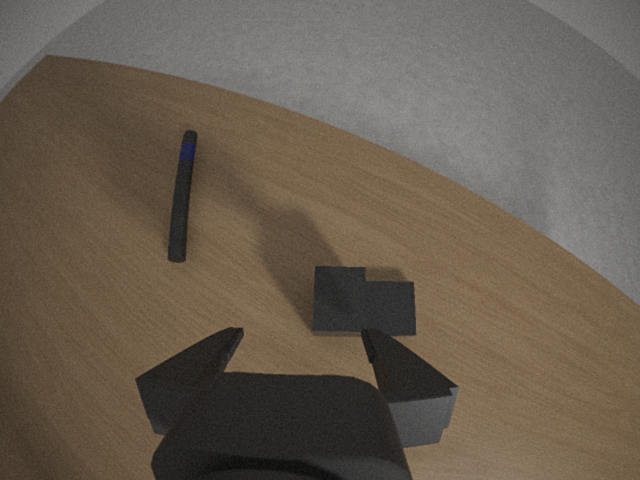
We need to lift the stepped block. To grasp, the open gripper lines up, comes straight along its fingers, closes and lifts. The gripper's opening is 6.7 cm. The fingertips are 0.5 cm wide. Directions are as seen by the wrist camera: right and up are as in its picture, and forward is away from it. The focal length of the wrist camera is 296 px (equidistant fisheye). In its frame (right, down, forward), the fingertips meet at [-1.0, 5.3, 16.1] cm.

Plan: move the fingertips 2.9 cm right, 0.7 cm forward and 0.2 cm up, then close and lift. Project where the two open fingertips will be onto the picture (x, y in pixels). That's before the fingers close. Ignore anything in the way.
[295, 326] and [407, 324]

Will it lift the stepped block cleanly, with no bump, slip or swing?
No
